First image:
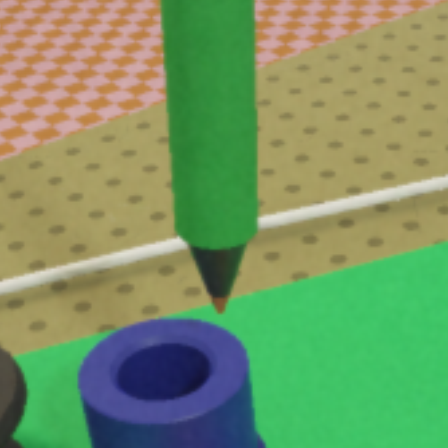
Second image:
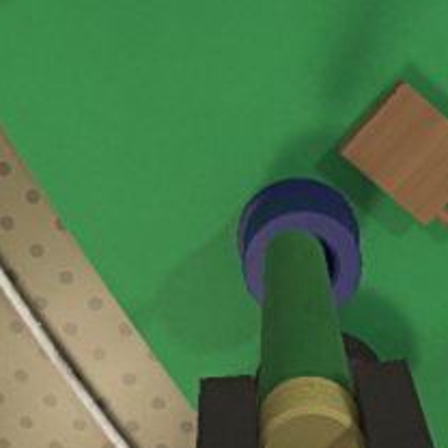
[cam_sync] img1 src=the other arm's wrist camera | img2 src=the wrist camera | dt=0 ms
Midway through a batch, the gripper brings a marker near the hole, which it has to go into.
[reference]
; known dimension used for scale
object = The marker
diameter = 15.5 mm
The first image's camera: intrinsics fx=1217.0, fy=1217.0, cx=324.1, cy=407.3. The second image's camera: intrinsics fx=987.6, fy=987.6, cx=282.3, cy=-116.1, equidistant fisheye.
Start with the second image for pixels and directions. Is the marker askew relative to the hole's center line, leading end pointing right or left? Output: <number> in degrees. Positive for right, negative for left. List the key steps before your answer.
Leading end at (292, 240)
50 mm back along its center line: (297, 292)
If it were straight, that would be at (300, 305)
The difference has a component of 2.0 px left
At about 4.49 px/mm, that's 2.0 / 4.49 = 0.4 mm
Its back end leans asin(0.4 / 50) = 0° that way
=> 0

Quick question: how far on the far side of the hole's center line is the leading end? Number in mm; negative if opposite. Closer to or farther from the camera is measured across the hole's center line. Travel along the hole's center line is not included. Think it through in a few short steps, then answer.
The second image: leading end at (292, 240), hole at (302, 267)
The first image: leading end at (220, 311), hole at (163, 366)
Let g be the gap along the axis, d the offset away from the second image's camera, and s the offset to the right in the second image
s ≈ -1.8 mm
In the second image it looks -7.9 mm out along the axis: 0.33 g + 0.95 d + 0.01 s = -7.9
In the first image it looks 8.8 mm out along the axis: 0.79 g + 0.14 d - 0.59 s = 8.8
Solving: g = 12.0 mm, d = -12.5 mm
=> -12.5

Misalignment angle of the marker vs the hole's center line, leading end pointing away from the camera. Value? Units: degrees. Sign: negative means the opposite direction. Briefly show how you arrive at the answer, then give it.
Leading end at (292, 240)
50 mm back along its center line: (297, 292)
If it were straight, that would be at (300, 305)
The difference has a component of 12.7 px towards the camera
At about 4.07 px/mm, that's 12.7 / 4.07 = 3.1 mm
Its back end leans asin(3.1 / 50) = 4° that way, so its leading end points away from the camera
=> +4

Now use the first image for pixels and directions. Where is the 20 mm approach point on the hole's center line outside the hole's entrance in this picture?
(149, 283)

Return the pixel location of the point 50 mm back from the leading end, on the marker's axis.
(210, 68)

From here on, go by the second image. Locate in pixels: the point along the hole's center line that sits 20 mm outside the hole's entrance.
(306, 291)

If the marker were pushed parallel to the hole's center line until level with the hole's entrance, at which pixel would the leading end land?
(290, 228)

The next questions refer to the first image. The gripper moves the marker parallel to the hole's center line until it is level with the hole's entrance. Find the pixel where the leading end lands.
(225, 360)

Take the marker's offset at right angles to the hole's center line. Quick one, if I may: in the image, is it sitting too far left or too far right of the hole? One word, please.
right

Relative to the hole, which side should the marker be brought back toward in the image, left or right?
Left
